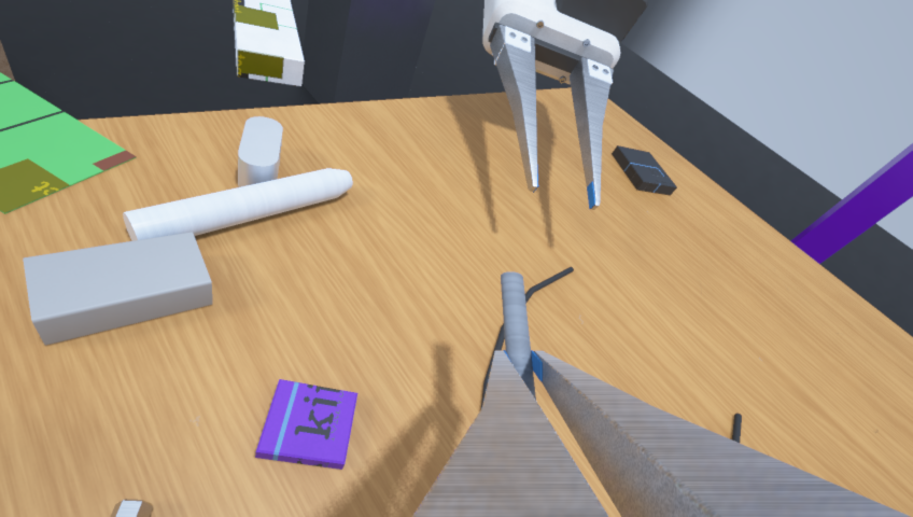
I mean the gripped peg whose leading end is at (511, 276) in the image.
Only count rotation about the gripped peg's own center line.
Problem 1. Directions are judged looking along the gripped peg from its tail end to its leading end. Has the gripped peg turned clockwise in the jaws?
Yes

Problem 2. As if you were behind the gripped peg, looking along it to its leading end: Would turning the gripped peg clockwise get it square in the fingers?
No

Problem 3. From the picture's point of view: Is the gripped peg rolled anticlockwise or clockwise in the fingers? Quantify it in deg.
17° clockwise

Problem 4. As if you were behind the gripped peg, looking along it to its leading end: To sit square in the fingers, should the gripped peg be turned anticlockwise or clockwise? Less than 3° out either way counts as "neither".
Anticlockwise
